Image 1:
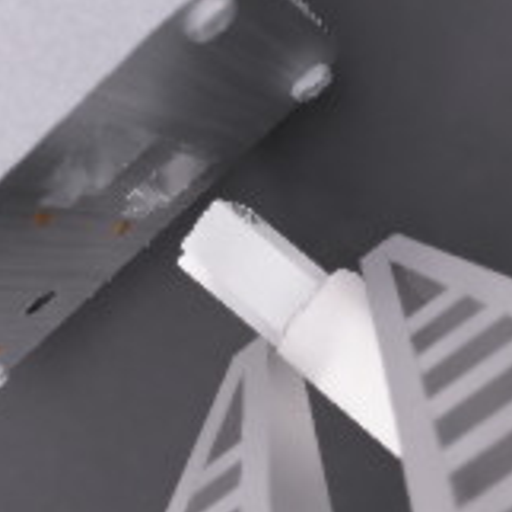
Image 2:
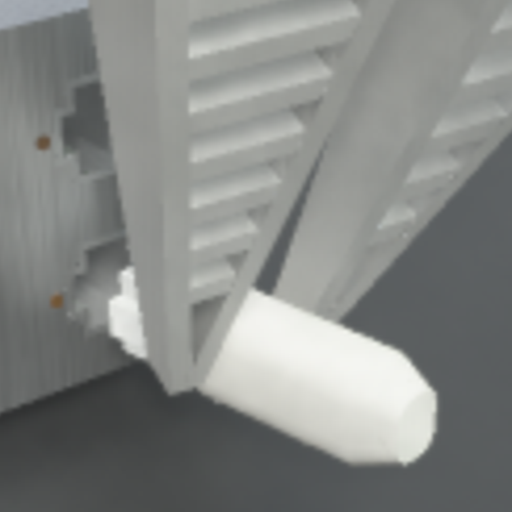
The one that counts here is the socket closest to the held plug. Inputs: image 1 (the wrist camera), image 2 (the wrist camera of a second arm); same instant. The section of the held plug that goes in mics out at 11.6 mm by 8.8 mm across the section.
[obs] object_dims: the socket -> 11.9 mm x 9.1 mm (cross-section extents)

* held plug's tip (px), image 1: (212, 224)
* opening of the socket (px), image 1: (174, 177)
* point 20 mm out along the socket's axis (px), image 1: (284, 312)
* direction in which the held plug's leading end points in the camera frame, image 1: [-0.74, -0.63, 0.22]
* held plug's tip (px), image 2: (138, 302)
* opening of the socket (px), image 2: (109, 282)
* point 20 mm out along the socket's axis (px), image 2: (196, 340)
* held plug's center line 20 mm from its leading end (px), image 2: (250, 352)
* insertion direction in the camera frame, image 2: [-0.63, -0.47, 0.62]
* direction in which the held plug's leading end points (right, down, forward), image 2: [-0.76, -0.40, 0.51]
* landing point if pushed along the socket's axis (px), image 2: (109, 282)
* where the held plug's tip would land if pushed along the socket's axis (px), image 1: (174, 178)

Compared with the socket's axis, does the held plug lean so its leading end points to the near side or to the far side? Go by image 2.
near side

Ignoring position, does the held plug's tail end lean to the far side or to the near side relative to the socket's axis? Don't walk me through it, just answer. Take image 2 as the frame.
far side

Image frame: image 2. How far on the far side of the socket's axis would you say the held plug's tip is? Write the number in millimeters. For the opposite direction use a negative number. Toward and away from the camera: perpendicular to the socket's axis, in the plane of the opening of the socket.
0

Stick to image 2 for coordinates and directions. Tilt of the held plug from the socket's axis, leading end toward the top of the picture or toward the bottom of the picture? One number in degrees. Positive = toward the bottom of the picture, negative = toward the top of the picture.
+7

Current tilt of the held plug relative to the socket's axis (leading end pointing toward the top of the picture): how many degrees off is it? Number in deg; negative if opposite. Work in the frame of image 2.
-7
